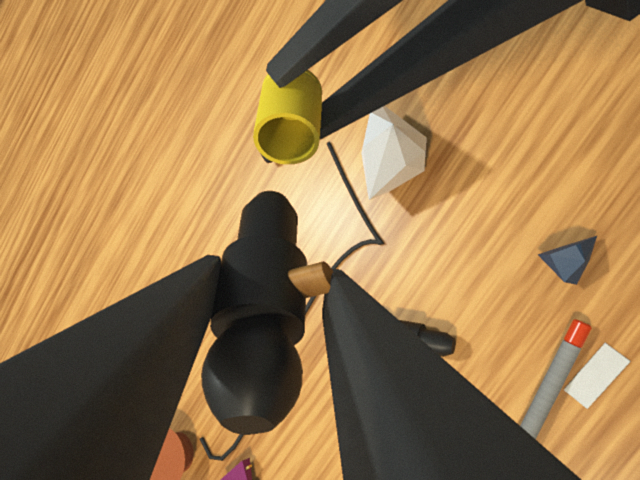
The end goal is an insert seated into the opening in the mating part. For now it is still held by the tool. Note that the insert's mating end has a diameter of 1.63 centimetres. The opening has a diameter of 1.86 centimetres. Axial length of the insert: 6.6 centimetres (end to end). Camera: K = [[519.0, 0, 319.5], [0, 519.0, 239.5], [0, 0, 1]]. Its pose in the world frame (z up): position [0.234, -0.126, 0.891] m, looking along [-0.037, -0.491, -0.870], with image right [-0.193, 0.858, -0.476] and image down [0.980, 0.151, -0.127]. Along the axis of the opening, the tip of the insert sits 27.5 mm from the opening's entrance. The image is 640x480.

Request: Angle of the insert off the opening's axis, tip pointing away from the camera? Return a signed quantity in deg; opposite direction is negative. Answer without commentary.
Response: 2

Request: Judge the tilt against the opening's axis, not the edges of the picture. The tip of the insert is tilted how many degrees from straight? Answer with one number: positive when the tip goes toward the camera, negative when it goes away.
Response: -2°

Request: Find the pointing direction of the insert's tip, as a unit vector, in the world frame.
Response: [-0.77, -0.42, -0.47]

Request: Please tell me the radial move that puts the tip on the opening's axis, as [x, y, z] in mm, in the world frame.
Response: [-0.7, 2.2, -0.5]

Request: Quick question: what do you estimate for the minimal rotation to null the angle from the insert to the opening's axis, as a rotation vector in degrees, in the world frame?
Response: [1, 1, -2]

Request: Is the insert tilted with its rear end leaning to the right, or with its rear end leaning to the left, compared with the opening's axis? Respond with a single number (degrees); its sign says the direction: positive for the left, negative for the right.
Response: -1

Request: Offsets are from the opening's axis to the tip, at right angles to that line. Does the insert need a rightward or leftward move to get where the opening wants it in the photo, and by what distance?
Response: Rightward, 2.1 mm

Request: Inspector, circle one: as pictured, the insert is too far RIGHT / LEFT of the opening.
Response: Left

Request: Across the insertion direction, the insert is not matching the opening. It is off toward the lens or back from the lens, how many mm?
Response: Back from the lens, 1.0 mm.

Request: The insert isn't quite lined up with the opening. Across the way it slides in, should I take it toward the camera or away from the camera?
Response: toward

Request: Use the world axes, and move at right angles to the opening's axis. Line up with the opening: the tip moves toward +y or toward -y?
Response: +y

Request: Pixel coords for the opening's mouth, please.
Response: (286, 140)

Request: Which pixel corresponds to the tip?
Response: (271, 203)

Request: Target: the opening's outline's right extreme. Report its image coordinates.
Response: (314, 144)

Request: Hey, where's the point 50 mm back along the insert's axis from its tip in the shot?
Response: (254, 358)

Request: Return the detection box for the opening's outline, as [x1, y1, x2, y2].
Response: [258, 117, 314, 161]

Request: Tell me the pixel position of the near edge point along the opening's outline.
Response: (289, 117)

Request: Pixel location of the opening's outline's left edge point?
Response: (257, 136)

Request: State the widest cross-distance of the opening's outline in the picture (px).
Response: 57 px

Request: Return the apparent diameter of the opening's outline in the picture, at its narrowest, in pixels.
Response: 44 px

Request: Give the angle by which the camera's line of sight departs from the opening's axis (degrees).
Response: 41°

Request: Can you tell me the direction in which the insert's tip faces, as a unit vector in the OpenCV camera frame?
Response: [0.02, -0.76, 0.65]

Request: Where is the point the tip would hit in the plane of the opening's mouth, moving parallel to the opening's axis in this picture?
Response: (279, 141)
